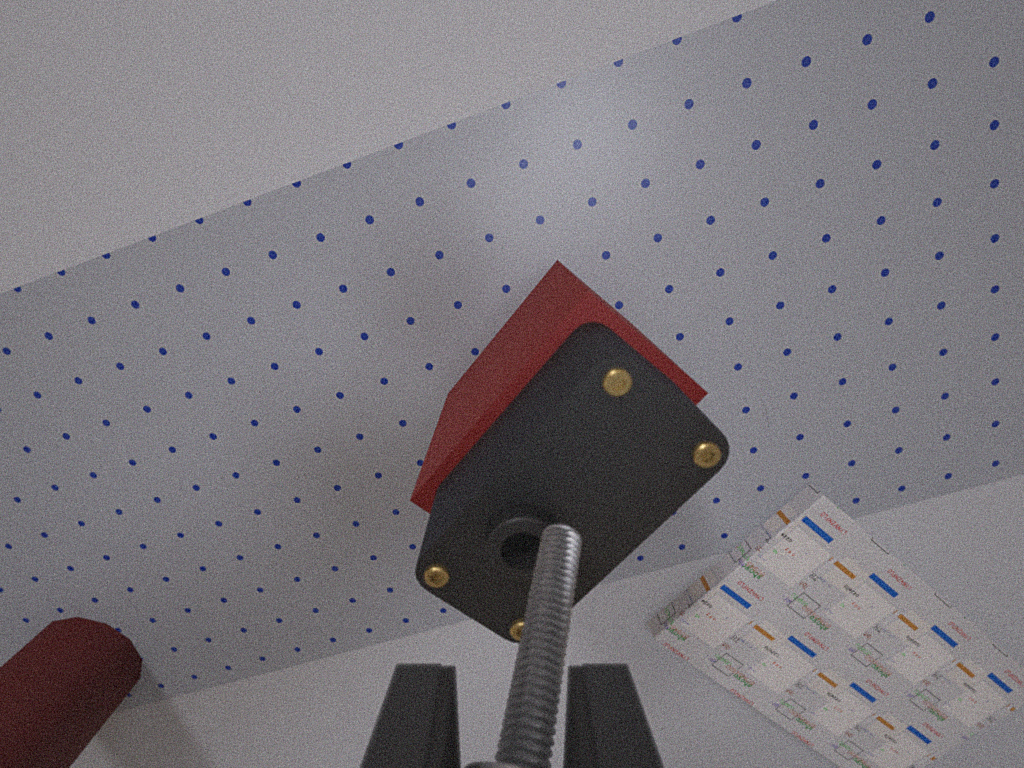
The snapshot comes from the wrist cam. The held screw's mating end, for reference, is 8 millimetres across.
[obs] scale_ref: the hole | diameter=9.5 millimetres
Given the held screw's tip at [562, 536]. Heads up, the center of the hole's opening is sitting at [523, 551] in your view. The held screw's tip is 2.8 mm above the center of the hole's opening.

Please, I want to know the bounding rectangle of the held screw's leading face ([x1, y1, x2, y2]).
[543, 523, 581, 548]
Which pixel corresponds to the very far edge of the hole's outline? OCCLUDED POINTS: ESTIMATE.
[525, 570]
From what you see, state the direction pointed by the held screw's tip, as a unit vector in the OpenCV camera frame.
[0.22, -0.56, 0.79]
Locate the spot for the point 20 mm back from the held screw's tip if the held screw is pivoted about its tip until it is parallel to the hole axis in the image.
[574, 614]
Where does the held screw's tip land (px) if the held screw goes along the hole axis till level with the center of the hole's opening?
[560, 527]
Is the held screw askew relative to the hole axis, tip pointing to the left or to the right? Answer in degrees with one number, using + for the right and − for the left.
+14
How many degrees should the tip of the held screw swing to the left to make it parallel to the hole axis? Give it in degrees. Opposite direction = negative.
+14
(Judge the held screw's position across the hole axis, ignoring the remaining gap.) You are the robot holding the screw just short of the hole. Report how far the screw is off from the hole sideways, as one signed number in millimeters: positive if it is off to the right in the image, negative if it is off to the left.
+8.2 mm
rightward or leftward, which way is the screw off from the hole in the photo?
rightward
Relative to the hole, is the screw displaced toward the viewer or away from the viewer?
Toward the viewer
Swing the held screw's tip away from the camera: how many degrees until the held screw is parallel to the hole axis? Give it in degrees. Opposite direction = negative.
+15
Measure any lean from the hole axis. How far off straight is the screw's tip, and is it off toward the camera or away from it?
15°, toward the camera
